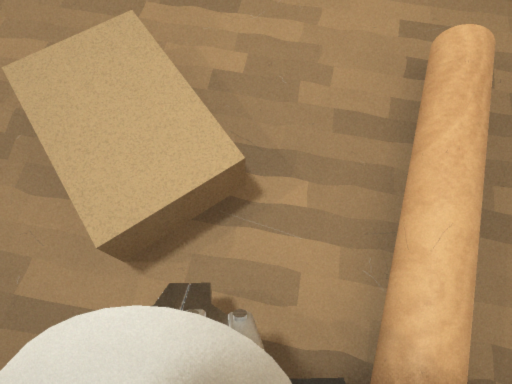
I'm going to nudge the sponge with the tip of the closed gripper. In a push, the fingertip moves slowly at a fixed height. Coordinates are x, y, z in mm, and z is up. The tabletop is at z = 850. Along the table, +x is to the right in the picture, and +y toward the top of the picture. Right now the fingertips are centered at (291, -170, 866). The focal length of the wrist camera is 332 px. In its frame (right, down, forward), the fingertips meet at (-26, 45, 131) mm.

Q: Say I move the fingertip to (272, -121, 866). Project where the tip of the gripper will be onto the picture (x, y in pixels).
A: (157, 190)

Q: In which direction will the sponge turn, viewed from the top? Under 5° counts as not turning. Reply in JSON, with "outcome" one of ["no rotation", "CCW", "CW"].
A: {"outcome": "no rotation"}

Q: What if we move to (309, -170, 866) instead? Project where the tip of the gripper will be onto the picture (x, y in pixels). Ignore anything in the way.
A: (236, 306)

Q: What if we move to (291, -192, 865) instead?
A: (187, 369)

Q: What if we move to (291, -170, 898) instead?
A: (173, 300)
